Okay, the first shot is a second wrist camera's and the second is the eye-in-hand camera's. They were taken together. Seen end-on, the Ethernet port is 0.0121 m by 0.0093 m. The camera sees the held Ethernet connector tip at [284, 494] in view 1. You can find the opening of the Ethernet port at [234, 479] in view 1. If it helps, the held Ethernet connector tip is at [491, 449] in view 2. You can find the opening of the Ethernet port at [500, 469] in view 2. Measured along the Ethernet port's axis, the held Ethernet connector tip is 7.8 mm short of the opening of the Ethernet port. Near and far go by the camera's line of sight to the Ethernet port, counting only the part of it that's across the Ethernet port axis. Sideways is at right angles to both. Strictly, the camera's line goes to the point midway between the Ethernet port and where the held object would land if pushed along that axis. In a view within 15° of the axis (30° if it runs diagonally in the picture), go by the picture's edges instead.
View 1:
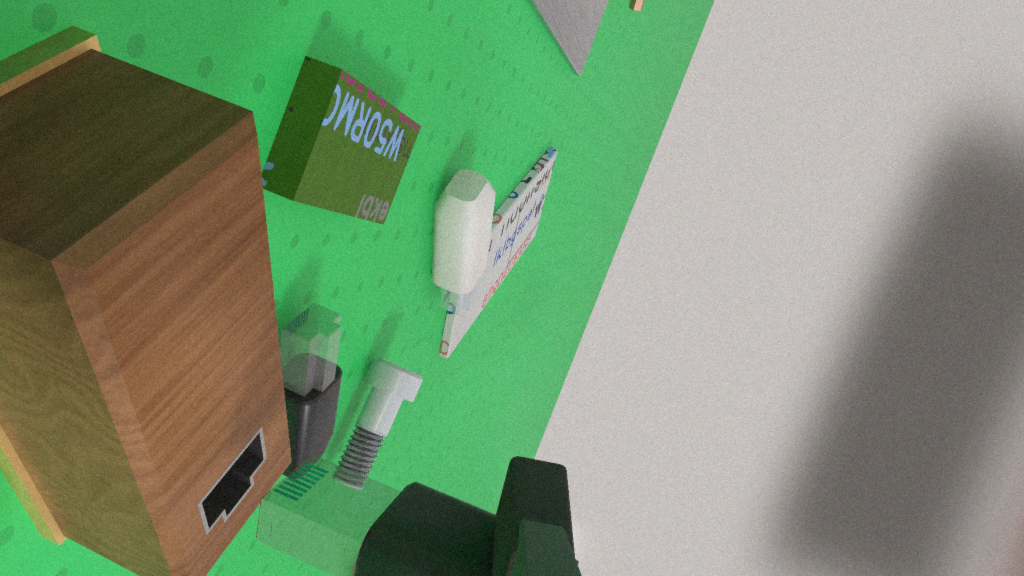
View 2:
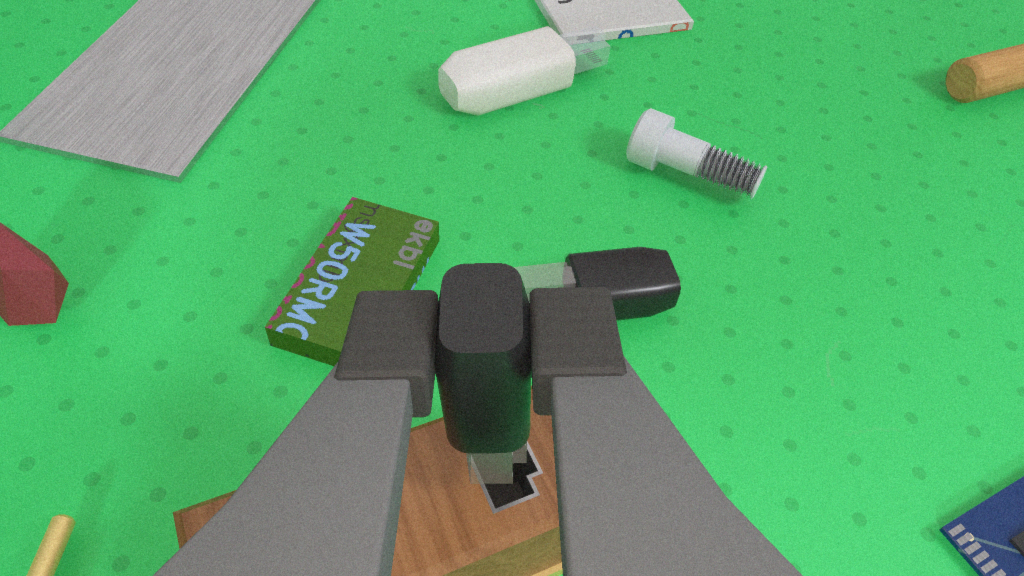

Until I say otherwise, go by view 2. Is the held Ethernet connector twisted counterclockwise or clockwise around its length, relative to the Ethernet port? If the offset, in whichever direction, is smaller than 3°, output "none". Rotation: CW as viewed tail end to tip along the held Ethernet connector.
Clockwise
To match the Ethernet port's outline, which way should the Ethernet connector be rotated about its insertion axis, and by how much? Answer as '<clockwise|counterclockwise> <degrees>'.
counterclockwise 23
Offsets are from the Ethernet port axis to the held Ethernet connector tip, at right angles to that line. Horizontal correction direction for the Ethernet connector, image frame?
right
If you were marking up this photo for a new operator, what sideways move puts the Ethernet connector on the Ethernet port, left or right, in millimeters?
Right, 1.8 mm
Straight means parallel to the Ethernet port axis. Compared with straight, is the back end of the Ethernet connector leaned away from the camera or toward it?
Toward the camera
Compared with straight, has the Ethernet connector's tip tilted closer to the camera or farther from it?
Farther from the camera.
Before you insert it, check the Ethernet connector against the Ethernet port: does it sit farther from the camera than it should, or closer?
Closer
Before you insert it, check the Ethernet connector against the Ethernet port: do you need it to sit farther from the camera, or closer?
Farther
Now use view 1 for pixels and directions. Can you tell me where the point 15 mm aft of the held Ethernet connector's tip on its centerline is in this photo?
[383, 538]
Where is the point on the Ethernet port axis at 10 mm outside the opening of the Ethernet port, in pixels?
[297, 510]
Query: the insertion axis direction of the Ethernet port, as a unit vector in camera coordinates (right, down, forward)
[-0.91, -0.37, 0.18]
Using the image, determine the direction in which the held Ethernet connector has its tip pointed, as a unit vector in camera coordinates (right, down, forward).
[-0.92, -0.31, 0.24]
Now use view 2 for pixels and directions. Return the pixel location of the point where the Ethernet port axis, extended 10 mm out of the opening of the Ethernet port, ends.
[504, 441]
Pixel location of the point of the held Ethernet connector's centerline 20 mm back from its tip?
[487, 386]
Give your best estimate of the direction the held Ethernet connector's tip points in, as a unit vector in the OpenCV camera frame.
[0.01, 0.60, 0.80]
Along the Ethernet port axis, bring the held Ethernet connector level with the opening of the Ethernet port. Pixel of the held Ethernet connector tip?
[489, 471]
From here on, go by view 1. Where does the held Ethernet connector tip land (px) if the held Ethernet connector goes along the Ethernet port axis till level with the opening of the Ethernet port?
[234, 470]
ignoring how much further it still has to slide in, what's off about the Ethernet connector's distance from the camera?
it's too close
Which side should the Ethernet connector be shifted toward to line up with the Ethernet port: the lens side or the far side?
the far side
